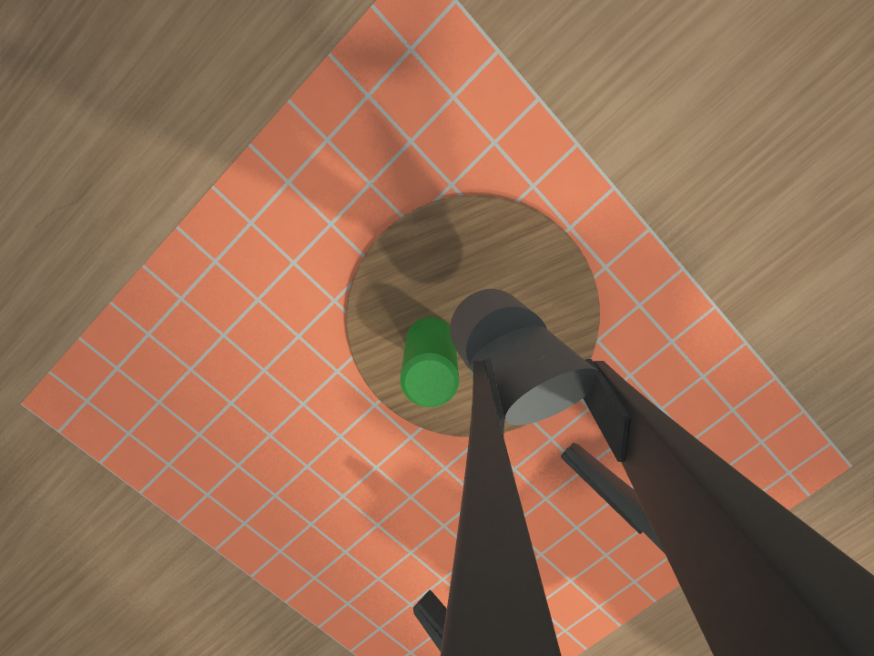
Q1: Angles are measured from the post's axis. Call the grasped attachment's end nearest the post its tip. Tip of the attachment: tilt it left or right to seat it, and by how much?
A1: Right by 12.0°
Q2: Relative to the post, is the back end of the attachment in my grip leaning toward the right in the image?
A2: Yes
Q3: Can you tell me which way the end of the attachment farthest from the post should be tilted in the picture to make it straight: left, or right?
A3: Left
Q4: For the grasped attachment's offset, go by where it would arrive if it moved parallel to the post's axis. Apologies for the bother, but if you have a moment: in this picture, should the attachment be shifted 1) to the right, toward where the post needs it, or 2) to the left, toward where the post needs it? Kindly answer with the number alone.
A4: 2
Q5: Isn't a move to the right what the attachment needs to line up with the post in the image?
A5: No
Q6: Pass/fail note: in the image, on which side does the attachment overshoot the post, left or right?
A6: Right
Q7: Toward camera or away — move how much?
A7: 21.0 mm away from the camera.
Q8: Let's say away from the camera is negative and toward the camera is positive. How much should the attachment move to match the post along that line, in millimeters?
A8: -21.0 mm
